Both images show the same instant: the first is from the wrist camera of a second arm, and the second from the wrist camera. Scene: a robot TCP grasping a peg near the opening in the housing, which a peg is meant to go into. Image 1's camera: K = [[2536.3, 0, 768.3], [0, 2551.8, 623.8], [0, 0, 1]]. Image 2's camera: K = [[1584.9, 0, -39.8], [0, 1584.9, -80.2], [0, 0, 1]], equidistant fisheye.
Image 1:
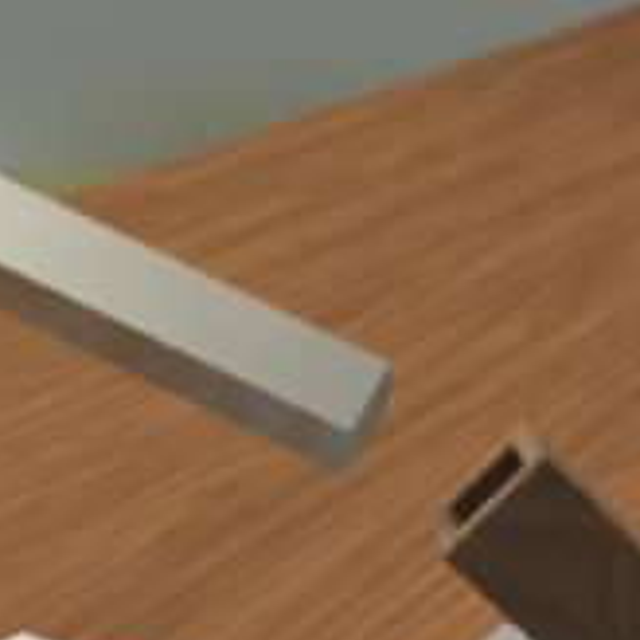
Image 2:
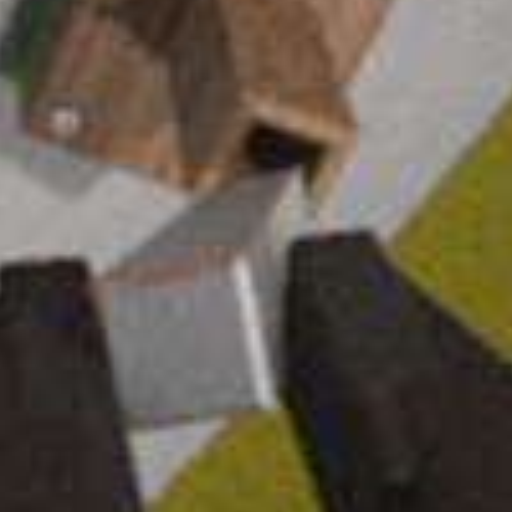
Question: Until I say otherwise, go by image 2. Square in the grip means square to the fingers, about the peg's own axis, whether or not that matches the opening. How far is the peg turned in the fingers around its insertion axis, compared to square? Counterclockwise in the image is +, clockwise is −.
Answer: 7°

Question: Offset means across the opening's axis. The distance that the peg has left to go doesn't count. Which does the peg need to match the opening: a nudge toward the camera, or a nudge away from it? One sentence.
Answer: It needs a nudge away from the camera.

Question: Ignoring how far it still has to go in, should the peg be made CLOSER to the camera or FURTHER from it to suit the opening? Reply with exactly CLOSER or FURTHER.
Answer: FURTHER

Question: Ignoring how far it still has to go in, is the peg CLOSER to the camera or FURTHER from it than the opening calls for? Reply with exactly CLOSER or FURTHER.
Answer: CLOSER

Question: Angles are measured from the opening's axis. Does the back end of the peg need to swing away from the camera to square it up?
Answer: Yes

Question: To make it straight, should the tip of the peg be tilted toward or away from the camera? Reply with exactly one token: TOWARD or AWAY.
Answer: TOWARD

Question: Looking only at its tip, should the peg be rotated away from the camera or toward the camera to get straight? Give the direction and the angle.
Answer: Toward the camera, 28°

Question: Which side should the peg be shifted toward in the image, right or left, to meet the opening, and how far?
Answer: Right, 2.5 mm

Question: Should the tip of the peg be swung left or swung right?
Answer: It should be swung left.

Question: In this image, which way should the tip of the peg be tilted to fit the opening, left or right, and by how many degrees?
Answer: Left, 4 degrees

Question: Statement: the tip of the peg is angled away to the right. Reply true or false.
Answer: true
